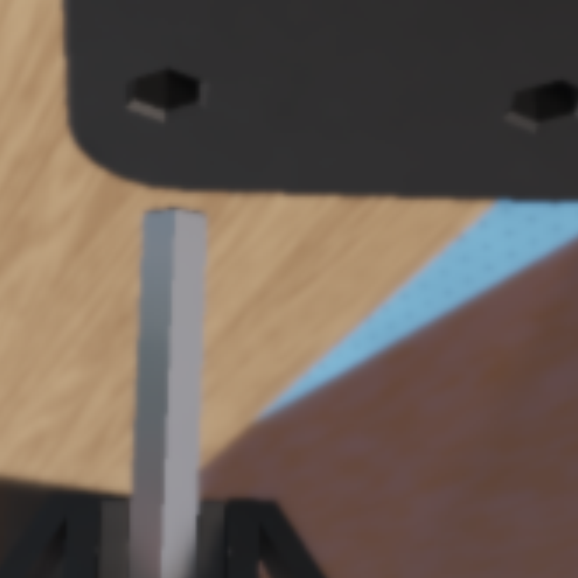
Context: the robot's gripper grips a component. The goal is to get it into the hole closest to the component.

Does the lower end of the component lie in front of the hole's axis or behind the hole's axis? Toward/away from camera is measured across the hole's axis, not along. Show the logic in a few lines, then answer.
Leading end at (175, 214), hole at (166, 95)
Gap along the axis ≈ 12.0 mm
Pushed straight in, it lands at (177, 85)
Its miss has a component of 10.4 px toward the viewer
Scale that way ≈ 7.36 px/mm
Offset = 10.4 / 7.36 = 1.4 mm
Final answer: In front
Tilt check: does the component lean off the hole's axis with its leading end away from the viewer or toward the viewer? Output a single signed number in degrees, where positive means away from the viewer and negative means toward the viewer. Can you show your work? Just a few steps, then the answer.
If it were straight, the component would be seen about 59° from end-on
It's seen about 75° from end-on
Its tail end leans 75 - 59 = 16° away from the viewer, so its leading end points toward the viewer
Final answer: -16
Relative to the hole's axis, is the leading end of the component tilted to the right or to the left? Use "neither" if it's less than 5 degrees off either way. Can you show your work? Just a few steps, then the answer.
Leading end at (175, 214)
20 mm back along its center line: (164, 478)
If it were straight, that would be at (171, 461)
The difference has a component of 5.9 px to the left
At about 13.96 px/mm, that's 5.9 / 13.96 = 0.4 mm
Its tail end leans asin(0.4 / 20) = 1° that way, so its leading end points to the right
Final answer: neither
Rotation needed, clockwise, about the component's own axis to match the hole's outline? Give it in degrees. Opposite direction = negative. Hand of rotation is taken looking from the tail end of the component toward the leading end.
2
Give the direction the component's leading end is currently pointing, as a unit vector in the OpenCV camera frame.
[0.05, -0.98, 0.18]
